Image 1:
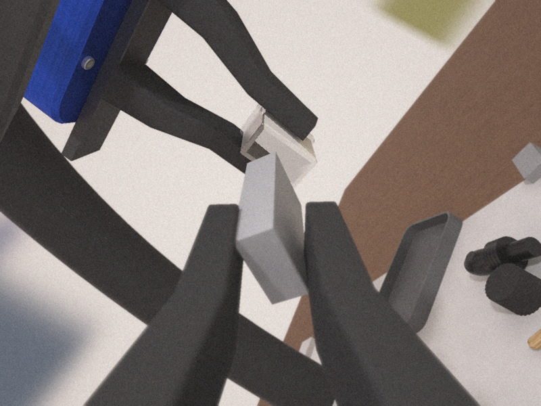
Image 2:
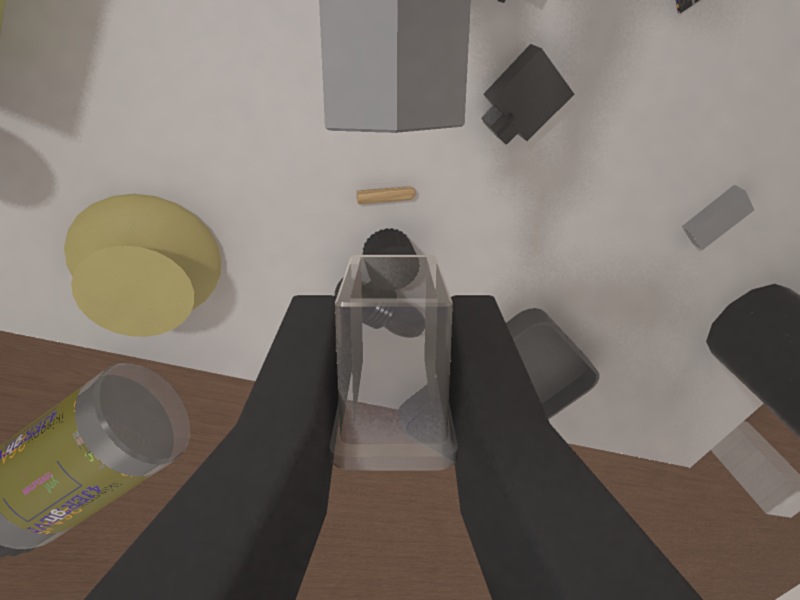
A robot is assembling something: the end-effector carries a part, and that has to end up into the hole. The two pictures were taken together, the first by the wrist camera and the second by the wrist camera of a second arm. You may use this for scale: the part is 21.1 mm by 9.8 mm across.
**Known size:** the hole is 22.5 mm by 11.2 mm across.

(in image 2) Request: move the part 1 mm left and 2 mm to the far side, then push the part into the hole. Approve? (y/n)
No. Swing the part's rear end 3° to the far side, pivoting on its tip. Turn it 28° counterclockwise, as seen from its rear end. Then make that move, and slide it straight in.

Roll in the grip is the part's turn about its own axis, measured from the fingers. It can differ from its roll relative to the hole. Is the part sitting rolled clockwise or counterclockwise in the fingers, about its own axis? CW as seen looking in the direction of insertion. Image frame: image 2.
counterclockwise

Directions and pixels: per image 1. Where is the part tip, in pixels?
[275, 184]

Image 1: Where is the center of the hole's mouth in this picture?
[279, 157]

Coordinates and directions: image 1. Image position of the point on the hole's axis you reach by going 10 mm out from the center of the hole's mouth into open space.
[280, 169]

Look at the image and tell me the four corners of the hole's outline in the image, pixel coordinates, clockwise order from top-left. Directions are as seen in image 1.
[264, 129], [311, 163], [293, 183], [246, 152]

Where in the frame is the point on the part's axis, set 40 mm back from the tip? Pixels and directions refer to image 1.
[272, 268]

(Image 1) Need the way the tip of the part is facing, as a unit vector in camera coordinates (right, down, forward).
[0.03, -0.52, 0.86]

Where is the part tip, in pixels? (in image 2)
[401, 128]

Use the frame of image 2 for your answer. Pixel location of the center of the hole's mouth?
[393, 274]

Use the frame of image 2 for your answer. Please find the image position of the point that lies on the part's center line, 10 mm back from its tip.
[402, 44]

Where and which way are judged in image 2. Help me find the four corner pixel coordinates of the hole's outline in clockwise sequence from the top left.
[360, 256], [426, 256], [437, 298], [349, 298]

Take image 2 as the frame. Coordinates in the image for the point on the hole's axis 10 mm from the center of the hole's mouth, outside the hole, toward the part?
[393, 207]

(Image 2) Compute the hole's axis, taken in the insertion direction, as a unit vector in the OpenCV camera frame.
[0.00, 0.95, 0.32]

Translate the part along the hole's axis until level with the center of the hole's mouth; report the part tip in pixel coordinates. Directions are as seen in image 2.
[401, 277]

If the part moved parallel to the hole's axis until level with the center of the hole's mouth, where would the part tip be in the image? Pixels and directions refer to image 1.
[274, 157]

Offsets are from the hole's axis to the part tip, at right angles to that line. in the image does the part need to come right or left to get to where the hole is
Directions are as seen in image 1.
right
